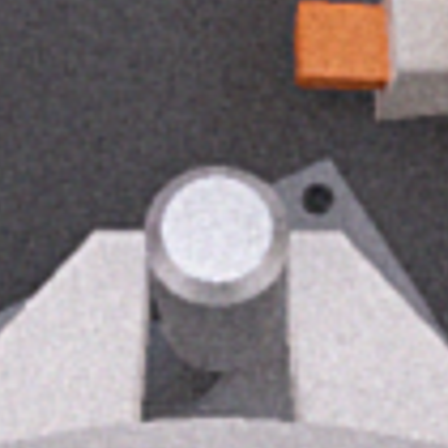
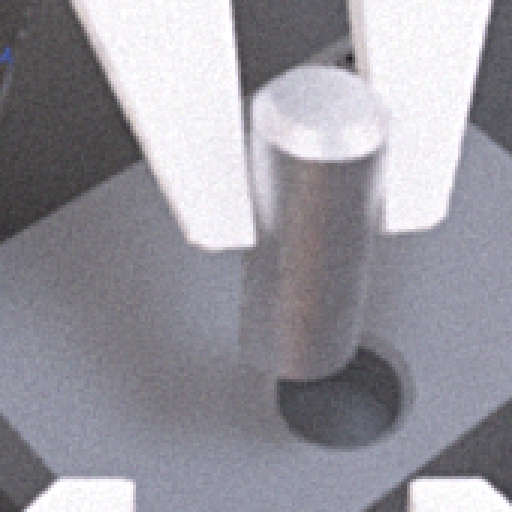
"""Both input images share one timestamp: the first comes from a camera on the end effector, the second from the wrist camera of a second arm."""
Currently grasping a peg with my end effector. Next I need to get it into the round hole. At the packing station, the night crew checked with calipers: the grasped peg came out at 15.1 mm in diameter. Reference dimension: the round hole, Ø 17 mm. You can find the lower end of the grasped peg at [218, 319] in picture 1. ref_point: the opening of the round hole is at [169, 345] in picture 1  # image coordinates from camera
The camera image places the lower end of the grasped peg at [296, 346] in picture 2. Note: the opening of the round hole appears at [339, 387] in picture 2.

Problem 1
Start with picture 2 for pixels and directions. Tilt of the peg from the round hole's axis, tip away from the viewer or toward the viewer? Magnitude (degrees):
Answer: Toward, 7.8°
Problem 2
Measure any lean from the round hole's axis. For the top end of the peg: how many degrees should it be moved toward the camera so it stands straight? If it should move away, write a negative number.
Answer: +7.8°
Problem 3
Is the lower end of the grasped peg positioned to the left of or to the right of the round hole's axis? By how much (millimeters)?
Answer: Left, 6 mm
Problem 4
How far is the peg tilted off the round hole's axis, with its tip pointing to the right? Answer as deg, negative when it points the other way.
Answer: -2.4
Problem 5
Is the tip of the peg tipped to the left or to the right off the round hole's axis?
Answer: Left
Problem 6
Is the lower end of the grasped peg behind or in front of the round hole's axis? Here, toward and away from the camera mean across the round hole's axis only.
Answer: In front
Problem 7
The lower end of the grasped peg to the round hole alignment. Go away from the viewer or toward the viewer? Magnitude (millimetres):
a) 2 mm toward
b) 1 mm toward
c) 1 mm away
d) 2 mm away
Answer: d
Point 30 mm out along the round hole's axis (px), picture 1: [178, 261]
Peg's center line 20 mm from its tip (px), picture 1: [217, 278]
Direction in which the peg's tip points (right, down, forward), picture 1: [0.01, 0.38, 0.93]
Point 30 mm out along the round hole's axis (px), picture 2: [353, 242]
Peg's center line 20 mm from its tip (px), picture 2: [309, 228]
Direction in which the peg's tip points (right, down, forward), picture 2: [-0.06, 0.66, 0.75]
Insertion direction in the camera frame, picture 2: [-0.01, 0.55, 0.83]
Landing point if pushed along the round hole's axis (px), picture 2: [294, 394]
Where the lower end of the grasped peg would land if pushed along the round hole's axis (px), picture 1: [213, 347]
